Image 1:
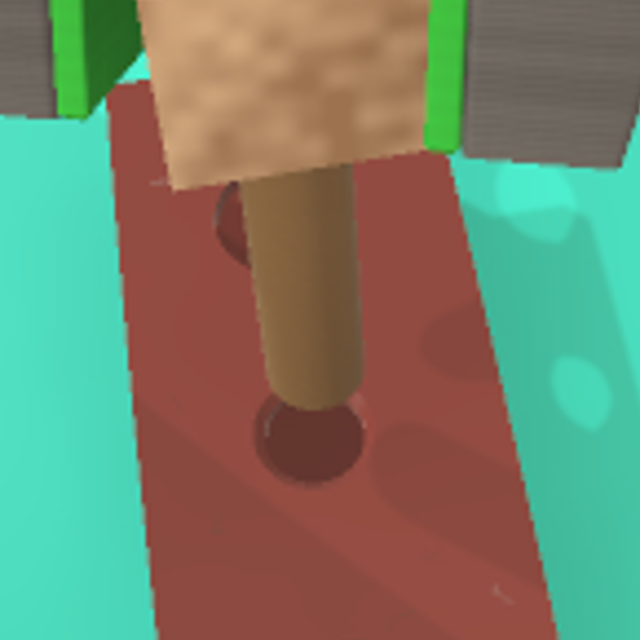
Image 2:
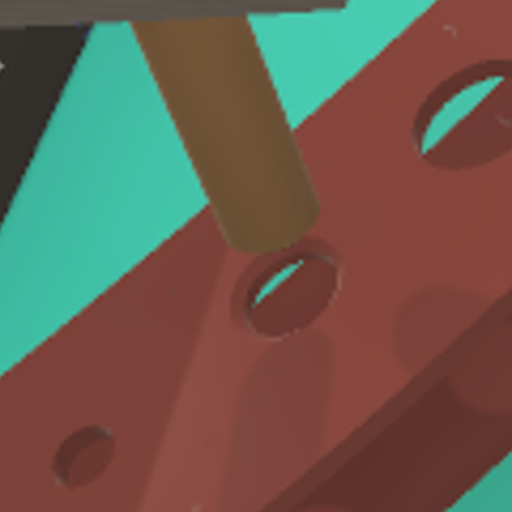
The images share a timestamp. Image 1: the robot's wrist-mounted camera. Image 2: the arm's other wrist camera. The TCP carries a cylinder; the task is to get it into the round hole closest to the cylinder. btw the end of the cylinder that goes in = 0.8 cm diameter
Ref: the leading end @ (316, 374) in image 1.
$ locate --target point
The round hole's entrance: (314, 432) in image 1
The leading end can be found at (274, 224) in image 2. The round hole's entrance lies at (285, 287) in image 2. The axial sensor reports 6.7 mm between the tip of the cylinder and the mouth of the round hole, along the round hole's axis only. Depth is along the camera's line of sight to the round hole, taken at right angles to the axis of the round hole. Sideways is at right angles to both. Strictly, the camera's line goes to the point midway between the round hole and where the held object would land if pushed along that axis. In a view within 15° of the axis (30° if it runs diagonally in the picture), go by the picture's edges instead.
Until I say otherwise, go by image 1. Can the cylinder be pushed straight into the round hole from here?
No. Tilt the cylinder's top 12 deg nearer to the camera, pivoting on its leading end. Shift the cylinder 1 mm to the left and 2 mm nearer to the camera. Then slide it straight in.

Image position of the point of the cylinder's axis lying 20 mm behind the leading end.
(300, 214)

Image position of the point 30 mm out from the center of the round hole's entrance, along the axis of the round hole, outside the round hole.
(294, 273)

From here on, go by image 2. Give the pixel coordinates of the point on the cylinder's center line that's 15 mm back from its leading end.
(213, 78)

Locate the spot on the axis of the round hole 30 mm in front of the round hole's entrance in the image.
(86, 42)

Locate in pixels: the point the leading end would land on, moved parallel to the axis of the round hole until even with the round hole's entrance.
(312, 272)

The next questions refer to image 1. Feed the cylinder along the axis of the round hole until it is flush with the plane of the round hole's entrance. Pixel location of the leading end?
(319, 405)
